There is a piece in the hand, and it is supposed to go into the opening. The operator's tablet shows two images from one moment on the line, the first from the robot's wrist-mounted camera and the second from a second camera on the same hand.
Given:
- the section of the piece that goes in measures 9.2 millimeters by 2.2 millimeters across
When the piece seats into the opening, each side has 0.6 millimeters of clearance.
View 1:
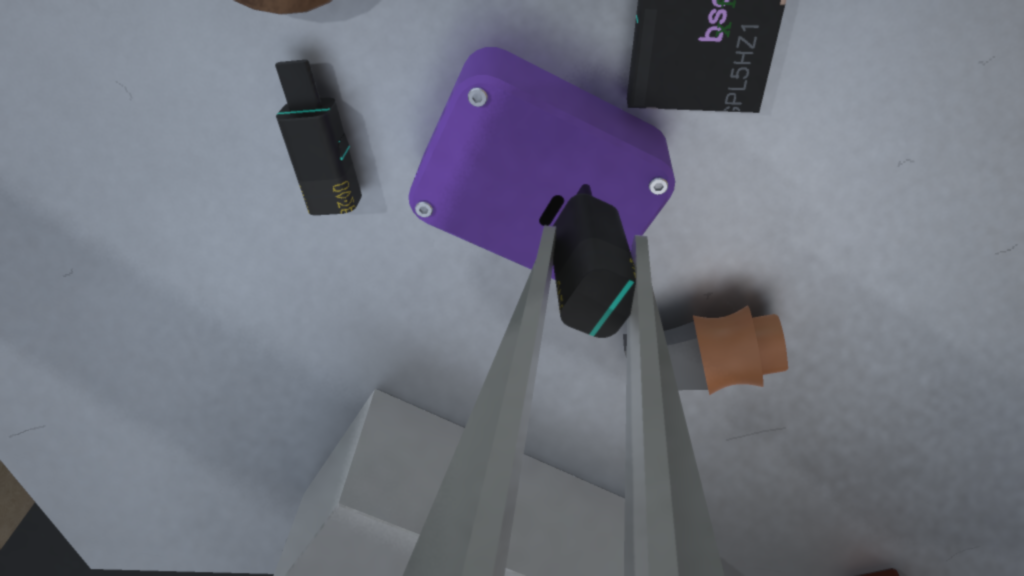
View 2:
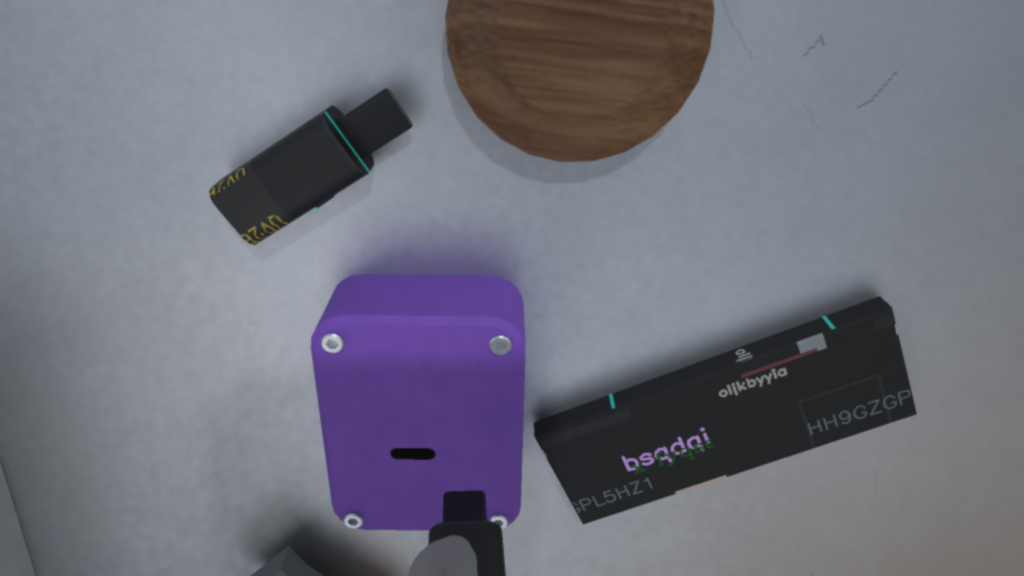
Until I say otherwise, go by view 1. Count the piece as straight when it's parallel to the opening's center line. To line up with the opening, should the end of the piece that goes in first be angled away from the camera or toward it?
toward

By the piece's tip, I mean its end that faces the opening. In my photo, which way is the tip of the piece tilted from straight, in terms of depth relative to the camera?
Away from the camera

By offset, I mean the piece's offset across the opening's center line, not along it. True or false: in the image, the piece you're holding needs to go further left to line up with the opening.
True

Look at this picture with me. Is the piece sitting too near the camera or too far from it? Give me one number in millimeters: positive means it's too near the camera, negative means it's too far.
+10.7 mm

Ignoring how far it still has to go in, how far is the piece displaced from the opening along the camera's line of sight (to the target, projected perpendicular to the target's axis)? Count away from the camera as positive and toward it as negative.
-10.7 mm

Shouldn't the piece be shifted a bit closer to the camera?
No

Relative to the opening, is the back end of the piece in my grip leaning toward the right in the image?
Yes

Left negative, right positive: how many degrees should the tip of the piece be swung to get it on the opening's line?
6°

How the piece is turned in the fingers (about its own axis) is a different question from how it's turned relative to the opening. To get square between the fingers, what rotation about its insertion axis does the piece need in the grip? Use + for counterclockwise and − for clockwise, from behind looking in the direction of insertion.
25°

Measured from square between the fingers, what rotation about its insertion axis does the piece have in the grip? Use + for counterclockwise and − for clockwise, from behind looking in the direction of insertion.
-25°

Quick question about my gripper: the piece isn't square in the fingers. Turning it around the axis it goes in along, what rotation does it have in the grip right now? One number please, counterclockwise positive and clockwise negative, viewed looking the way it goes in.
-25°
